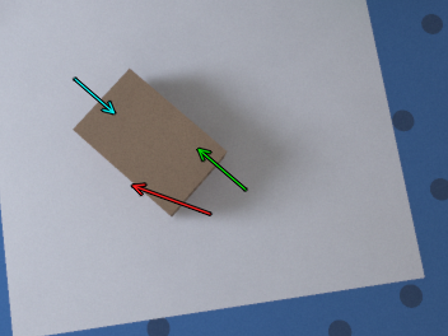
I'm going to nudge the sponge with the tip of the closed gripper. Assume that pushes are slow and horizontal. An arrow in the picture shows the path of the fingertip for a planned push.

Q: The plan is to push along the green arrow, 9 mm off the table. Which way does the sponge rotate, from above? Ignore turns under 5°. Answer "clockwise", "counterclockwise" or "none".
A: counterclockwise
